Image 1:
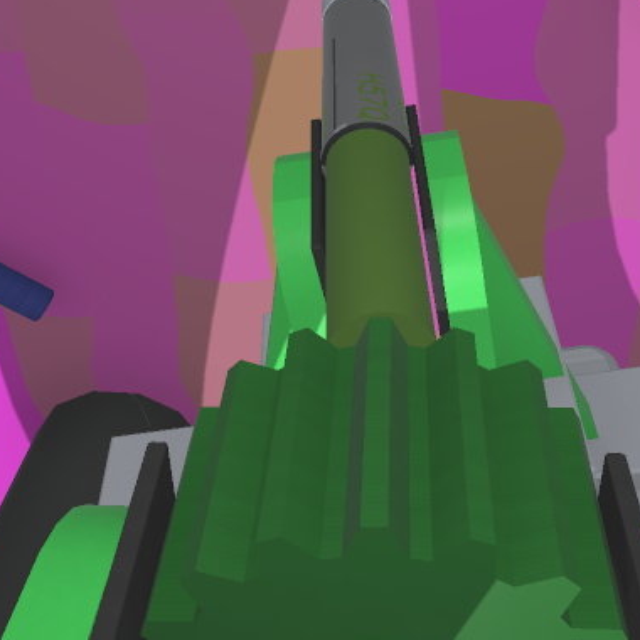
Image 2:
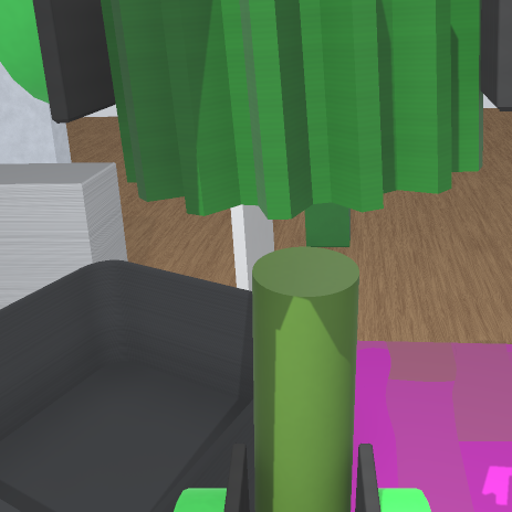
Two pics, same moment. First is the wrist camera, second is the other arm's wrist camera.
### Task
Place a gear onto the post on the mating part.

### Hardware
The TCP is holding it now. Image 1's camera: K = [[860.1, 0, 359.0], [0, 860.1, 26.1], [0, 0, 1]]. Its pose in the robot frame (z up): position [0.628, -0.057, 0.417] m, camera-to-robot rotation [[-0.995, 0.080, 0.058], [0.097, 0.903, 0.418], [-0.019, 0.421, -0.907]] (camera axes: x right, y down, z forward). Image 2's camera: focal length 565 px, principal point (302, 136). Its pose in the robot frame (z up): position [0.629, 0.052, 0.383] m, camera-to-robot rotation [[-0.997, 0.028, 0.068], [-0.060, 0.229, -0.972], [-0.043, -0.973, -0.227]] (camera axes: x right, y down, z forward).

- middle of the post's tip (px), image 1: (381, 355)
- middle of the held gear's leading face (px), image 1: (387, 467)
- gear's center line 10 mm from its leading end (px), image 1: (385, 599)
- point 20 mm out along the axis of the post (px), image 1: (398, 578)
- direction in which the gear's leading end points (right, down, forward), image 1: [0.04, -0.43, 0.90]
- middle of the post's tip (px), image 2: (305, 269)
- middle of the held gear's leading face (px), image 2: (305, 154)
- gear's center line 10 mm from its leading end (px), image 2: (297, 43)
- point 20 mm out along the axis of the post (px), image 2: (308, 58)
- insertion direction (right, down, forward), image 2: [-0.01, 0.97, 0.24]
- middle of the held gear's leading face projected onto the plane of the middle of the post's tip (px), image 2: (303, 269)
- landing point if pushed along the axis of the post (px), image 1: (379, 355)
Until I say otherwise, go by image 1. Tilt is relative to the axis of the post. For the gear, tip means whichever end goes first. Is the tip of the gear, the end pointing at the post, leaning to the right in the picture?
Yes
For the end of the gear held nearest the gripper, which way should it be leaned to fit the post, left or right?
right
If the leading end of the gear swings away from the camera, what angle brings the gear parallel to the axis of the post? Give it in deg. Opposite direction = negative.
0
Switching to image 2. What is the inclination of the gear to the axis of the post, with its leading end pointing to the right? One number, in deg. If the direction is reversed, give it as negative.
4
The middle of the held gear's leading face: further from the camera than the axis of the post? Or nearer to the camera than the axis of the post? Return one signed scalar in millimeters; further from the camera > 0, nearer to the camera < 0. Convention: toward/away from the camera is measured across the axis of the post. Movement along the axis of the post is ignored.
0.0
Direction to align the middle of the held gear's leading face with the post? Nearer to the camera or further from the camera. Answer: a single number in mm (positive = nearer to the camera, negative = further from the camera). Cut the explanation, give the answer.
0.0
